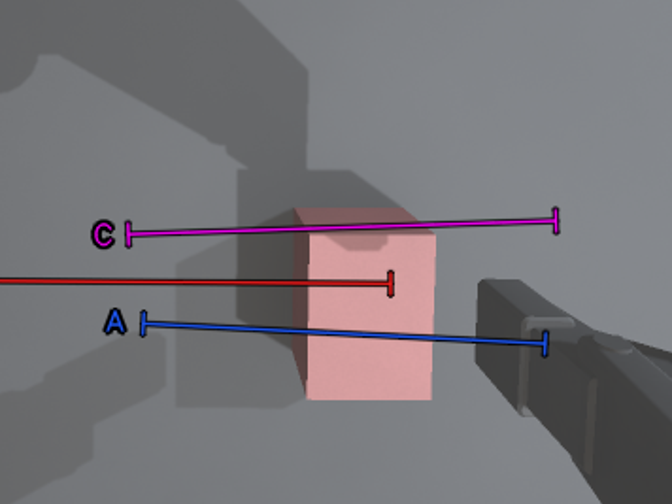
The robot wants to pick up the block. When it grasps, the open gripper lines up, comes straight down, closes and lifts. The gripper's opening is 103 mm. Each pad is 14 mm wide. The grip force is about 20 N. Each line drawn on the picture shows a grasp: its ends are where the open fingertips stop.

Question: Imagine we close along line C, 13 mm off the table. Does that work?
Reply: Yes
